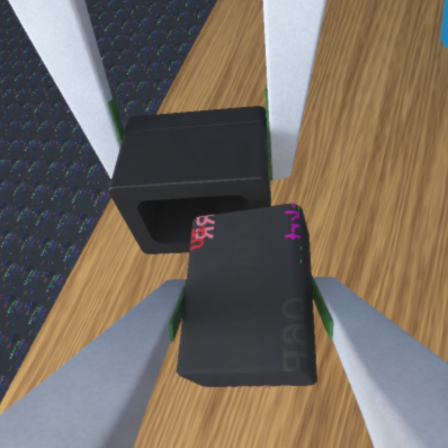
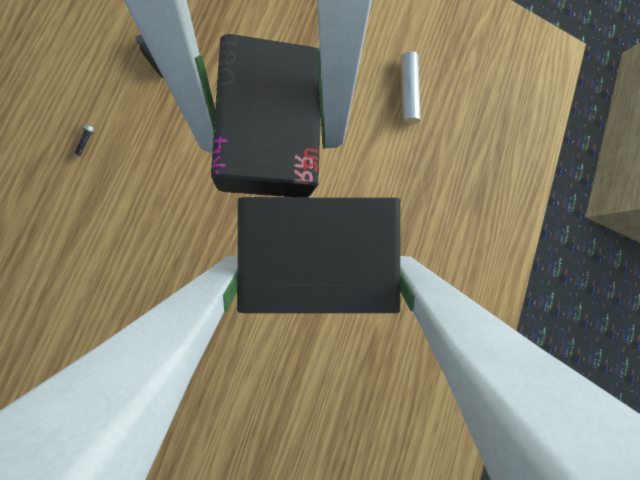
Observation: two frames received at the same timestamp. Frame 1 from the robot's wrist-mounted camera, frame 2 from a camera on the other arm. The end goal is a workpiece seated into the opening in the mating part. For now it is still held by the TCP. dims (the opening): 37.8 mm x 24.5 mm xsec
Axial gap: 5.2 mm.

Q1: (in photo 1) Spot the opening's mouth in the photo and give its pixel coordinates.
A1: (197, 221)
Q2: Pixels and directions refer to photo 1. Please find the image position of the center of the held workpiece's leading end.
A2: (252, 227)
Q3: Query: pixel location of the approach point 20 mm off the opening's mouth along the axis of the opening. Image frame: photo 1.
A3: (192, 270)
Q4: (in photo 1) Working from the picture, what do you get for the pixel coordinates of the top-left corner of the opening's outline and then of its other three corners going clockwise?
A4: (133, 201), (248, 194), (254, 239), (155, 244)
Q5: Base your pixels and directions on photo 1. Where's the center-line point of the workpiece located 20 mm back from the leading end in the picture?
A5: (250, 282)
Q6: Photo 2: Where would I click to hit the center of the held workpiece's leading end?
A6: (265, 188)
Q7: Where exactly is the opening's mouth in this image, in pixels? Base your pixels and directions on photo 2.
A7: (319, 203)
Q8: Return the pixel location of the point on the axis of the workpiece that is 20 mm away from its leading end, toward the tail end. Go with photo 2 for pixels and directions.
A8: (268, 135)
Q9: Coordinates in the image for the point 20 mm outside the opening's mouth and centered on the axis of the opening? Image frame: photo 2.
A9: (319, 148)
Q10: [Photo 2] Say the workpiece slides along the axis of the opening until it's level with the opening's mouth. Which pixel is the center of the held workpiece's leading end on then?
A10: (265, 203)
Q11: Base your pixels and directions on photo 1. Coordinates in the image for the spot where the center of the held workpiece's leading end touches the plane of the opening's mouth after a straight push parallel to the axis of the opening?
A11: (252, 215)
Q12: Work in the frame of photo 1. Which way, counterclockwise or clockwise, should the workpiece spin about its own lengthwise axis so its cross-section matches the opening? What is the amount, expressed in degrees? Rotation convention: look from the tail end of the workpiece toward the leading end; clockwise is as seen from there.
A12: 10 deg clockwise
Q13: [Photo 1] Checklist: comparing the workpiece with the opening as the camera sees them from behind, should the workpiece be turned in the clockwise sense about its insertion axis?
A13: Yes
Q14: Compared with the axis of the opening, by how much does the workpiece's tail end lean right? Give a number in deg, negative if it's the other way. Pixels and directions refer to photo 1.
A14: -1
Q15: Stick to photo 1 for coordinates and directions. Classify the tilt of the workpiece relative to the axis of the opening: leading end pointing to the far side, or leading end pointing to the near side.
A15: near side
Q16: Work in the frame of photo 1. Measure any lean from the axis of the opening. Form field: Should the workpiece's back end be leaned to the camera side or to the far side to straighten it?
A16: The back end should be leaned 6° to the camera side.
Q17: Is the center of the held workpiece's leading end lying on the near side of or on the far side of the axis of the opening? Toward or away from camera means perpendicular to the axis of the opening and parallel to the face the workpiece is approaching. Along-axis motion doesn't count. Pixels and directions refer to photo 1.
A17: near side
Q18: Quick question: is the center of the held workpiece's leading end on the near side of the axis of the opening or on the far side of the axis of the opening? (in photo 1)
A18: near side
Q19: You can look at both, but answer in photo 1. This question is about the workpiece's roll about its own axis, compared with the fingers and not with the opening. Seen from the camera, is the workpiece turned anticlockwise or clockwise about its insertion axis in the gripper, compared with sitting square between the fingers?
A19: Anticlockwise
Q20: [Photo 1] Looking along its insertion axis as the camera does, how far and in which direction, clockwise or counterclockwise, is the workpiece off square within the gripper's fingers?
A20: It's 15° counterclockwise off square in the fingers.
